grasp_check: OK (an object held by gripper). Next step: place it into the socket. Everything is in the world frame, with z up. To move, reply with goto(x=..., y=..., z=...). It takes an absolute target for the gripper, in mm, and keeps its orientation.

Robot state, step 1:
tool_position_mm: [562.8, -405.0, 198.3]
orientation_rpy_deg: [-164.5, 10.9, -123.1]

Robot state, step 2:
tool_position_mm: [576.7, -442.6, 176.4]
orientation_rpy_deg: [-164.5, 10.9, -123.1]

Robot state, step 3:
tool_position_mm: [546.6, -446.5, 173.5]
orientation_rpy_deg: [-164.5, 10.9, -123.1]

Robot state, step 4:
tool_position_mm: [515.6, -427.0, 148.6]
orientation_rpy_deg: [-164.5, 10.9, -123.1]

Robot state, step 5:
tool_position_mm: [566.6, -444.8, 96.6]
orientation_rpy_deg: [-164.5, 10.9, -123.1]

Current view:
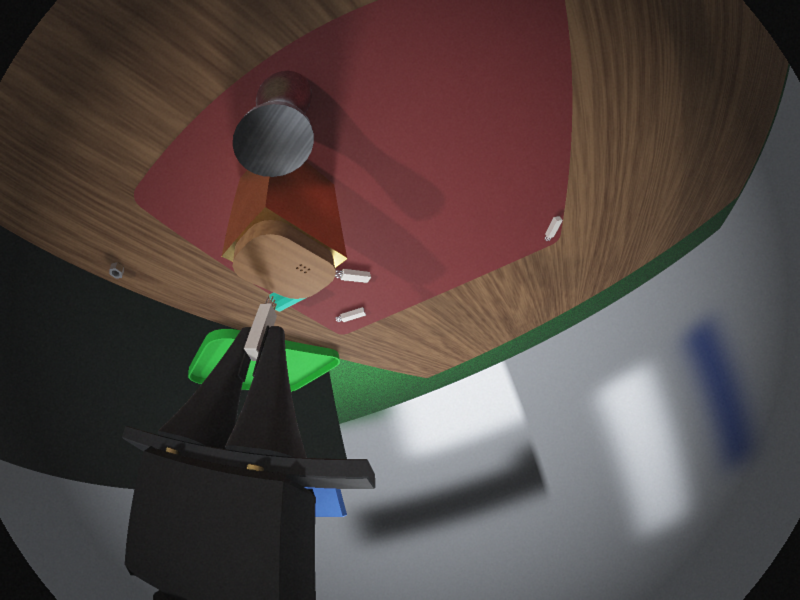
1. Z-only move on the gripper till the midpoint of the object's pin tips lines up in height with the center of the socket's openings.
goto(x=566.6, y=-444.8, z=93.4)
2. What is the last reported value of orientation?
[-164.5, 10.9, -123.1]
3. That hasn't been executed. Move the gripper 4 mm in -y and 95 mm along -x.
goto(x=471.6, y=-448.8, z=96.6)
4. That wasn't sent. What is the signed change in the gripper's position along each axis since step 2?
[-10.1, -2.2, -79.8]
